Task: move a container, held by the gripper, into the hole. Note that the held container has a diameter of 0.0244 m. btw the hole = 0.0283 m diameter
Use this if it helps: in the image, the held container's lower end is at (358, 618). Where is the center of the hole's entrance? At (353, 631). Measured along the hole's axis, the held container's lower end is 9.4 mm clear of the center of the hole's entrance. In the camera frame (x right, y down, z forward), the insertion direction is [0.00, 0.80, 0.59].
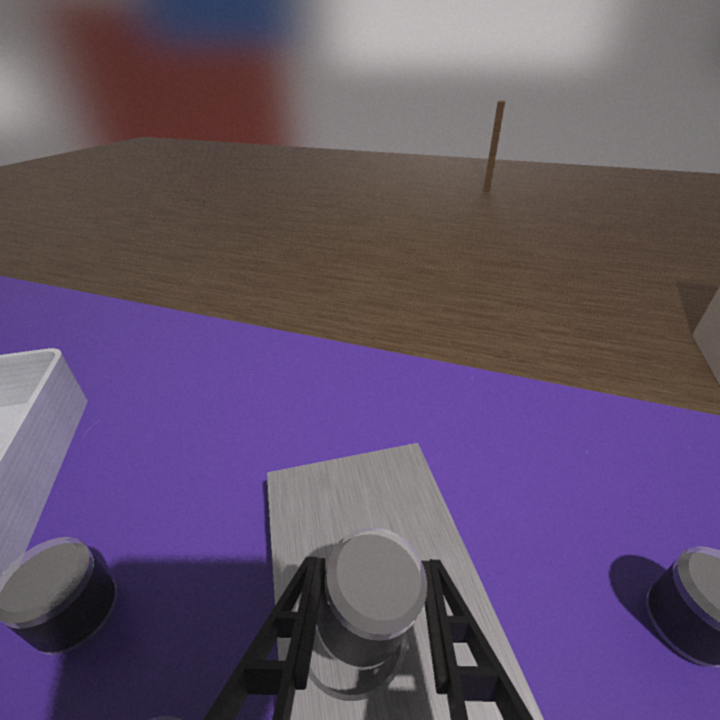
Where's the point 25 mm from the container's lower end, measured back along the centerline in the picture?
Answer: (377, 576)
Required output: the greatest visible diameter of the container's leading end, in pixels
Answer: 83 px
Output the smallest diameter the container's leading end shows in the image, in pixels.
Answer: 72 px
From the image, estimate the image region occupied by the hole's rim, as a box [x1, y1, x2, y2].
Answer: [304, 581, 401, 692]
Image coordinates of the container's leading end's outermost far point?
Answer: (356, 579)
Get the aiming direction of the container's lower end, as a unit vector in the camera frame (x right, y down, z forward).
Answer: [-0.19, 0.78, 0.59]
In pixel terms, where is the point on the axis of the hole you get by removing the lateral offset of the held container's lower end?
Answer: (352, 618)
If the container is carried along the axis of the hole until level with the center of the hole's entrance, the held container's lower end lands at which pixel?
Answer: (358, 631)
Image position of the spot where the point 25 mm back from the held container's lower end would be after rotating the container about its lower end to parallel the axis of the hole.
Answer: (357, 574)
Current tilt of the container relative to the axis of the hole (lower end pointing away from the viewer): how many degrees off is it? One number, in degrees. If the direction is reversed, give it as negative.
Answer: +1
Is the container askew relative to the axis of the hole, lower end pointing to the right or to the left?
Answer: Left
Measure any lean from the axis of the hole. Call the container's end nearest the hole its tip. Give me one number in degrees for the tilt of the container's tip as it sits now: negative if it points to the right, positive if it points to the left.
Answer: +11°
